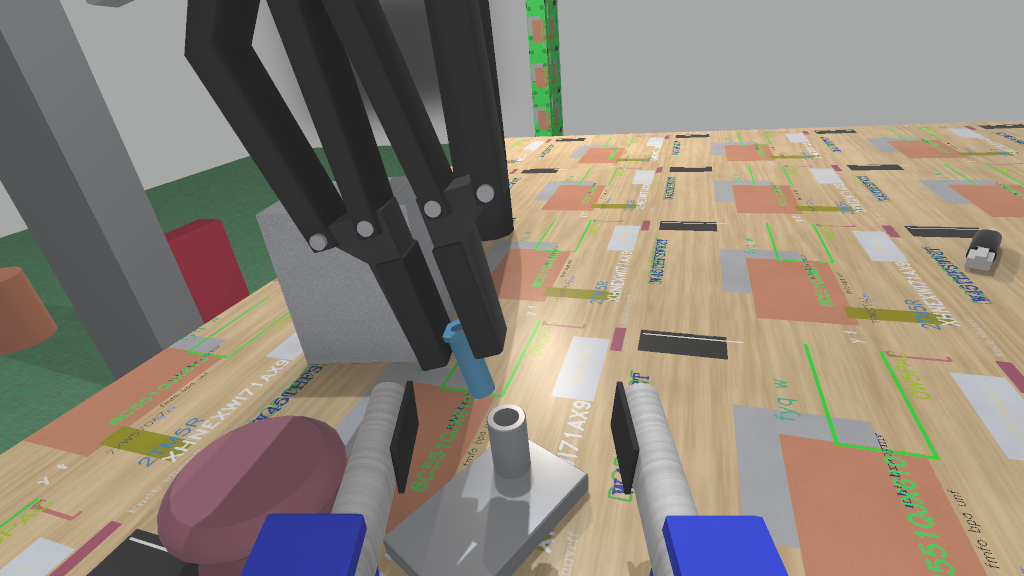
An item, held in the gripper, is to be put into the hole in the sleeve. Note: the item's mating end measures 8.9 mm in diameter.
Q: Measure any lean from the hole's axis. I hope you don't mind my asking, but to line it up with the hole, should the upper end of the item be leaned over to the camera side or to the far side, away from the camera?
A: Camera side
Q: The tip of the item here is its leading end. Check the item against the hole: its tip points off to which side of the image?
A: Right
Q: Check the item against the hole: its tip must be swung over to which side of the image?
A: Left
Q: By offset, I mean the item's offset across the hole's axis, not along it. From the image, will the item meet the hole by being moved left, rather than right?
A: No
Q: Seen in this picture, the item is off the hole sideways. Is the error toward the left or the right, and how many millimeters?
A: Toward the left, 7 mm
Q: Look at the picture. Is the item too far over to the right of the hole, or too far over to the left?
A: left
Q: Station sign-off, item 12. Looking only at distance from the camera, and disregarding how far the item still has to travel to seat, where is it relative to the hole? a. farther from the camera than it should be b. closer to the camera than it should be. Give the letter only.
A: b
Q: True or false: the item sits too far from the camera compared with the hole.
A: False
